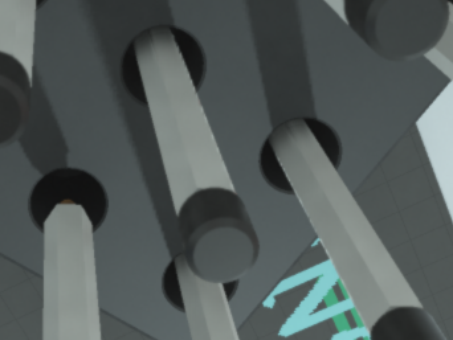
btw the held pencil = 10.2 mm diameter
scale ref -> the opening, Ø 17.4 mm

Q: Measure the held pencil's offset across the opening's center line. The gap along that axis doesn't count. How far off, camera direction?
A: 1.2 mm too close to the camera.
